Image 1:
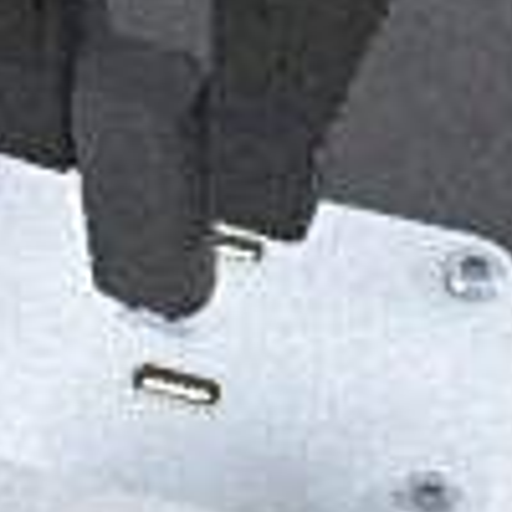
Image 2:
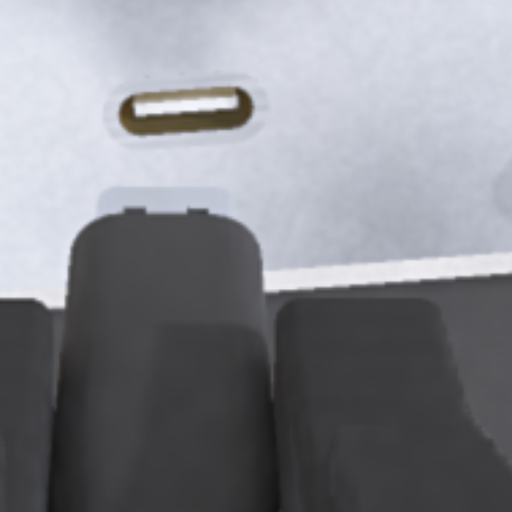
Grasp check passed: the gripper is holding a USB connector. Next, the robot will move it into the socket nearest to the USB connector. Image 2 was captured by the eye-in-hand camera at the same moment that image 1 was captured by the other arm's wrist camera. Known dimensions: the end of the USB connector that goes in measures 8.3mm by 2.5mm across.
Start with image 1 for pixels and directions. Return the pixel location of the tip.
(158, 320)

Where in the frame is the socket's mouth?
(176, 384)

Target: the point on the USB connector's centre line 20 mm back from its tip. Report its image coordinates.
(148, 190)

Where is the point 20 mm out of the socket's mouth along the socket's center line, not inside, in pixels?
(175, 263)

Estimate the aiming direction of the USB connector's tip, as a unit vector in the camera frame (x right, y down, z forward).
[-0.02, 0.65, 0.76]

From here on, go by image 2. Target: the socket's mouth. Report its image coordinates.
(186, 110)

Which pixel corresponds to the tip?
(166, 203)

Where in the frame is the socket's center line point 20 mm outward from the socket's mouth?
(192, 257)

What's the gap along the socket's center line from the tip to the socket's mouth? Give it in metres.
0.0116 m

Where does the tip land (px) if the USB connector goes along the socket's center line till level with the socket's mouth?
(164, 123)

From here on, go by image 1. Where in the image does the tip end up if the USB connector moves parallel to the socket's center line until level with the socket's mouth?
(159, 388)

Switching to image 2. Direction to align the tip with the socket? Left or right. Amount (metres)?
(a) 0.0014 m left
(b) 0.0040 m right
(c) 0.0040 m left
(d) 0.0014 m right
d

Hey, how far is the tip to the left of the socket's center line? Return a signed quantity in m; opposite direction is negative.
0.0014

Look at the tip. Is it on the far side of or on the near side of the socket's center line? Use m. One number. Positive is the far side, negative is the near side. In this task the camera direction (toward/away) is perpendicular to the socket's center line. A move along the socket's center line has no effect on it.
0.0008

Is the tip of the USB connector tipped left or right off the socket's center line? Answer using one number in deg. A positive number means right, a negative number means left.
1

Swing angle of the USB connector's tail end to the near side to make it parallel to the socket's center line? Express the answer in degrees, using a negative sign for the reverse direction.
3

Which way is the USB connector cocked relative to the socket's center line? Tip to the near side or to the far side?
Near side

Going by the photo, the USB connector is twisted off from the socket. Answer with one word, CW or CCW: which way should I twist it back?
CCW

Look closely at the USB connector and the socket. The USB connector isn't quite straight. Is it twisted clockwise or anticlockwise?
clockwise

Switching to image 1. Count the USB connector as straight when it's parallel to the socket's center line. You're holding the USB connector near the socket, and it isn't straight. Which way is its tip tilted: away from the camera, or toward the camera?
away
